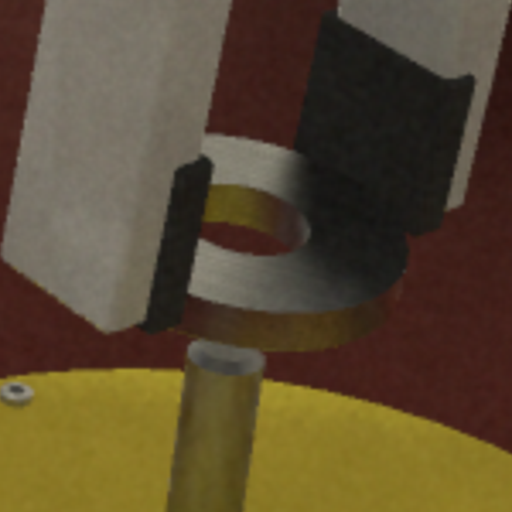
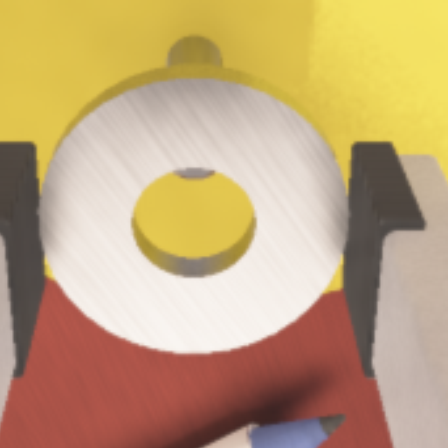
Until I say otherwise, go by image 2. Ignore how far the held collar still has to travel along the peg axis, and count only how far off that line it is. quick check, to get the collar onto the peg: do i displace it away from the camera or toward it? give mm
toward the camera, 1.0 mm
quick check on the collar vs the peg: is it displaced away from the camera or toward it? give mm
away from the camera, 1.0 mm
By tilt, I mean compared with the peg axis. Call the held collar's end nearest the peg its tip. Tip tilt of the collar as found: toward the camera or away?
As found, the tip is tilted 6° away from the camera.
